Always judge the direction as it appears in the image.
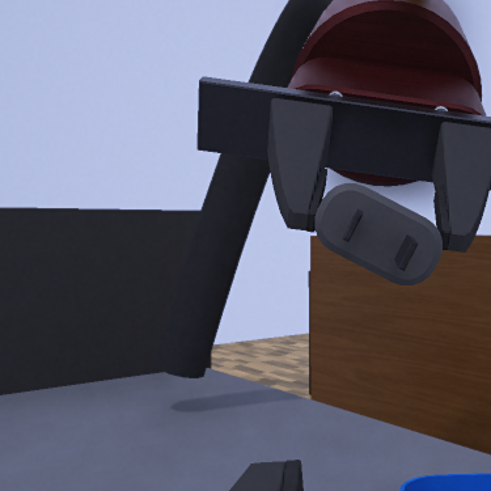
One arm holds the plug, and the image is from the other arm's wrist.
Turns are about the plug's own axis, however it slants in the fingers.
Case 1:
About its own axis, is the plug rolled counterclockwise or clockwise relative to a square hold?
Clockwise
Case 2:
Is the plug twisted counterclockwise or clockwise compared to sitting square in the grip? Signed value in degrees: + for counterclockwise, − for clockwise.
-19
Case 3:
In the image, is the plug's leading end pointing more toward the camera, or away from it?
Toward
